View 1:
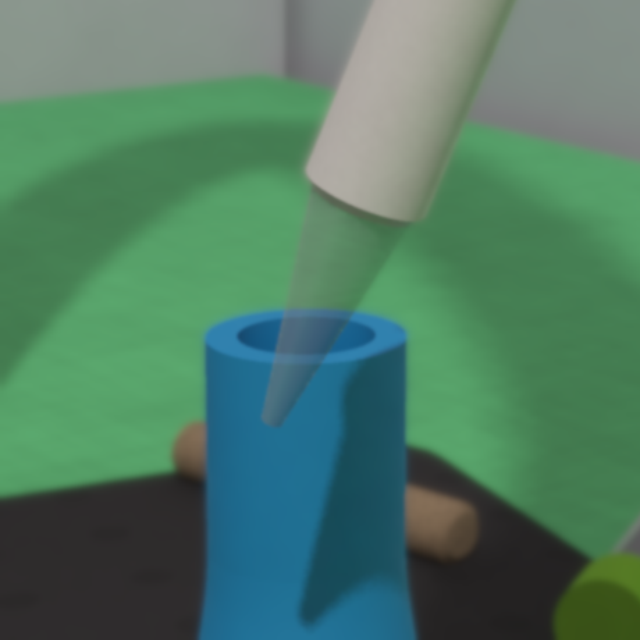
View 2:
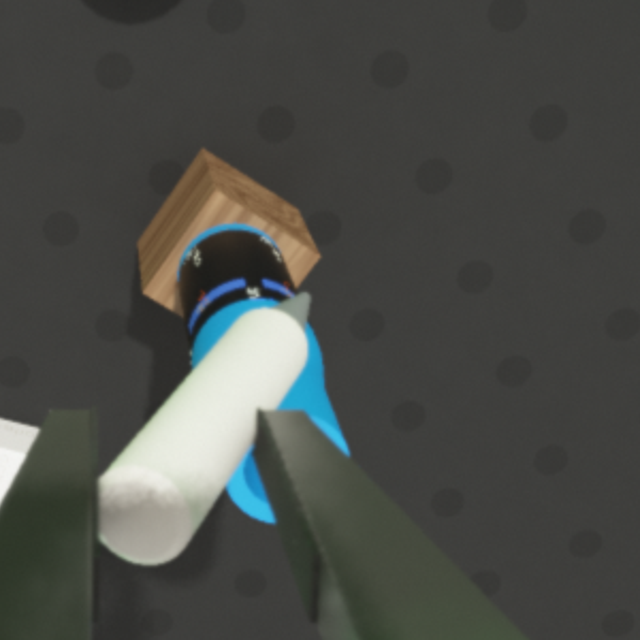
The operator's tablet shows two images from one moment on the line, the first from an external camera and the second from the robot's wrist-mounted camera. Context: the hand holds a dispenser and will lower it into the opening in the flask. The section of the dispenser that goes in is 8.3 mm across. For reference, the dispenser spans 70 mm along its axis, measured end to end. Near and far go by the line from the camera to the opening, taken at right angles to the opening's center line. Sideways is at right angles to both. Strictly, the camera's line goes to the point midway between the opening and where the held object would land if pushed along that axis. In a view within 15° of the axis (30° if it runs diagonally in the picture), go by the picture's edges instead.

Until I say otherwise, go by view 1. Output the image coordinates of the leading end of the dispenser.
x=271, y=422
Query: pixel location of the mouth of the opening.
x=306, y=335
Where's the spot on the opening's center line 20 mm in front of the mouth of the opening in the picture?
x=305, y=125
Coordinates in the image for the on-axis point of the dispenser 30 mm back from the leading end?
x=408, y=90
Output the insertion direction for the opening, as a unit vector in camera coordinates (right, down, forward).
[-0.04, 0.97, 0.23]
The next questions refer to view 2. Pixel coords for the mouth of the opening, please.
x=286, y=469
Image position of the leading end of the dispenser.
x=304, y=297
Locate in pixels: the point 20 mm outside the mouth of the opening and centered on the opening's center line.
x=307, y=540
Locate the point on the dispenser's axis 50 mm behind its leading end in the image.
x=199, y=436
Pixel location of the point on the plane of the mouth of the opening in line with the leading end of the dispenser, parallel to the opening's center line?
x=304, y=296
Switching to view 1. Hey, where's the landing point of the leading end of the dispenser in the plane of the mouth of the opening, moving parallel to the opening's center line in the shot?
x=271, y=427
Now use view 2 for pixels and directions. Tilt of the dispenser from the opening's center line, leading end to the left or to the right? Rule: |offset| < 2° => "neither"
right
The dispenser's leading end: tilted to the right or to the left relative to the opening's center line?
right
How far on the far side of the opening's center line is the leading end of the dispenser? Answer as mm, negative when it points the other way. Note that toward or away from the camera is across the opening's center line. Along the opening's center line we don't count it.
-25
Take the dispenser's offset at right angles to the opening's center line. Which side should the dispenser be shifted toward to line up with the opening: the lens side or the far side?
the far side
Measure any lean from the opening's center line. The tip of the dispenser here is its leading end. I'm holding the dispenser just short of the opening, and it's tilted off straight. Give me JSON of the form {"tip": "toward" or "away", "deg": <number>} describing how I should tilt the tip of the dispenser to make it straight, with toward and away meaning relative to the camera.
{"tip": "toward", "deg": 10.0}
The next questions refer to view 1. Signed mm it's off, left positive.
3 mm
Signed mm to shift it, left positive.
-3 mm
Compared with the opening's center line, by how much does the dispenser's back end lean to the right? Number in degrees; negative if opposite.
21.1
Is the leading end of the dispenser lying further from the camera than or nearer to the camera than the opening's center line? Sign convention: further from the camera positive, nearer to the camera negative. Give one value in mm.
-27
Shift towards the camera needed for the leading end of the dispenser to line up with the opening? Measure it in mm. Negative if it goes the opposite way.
-27
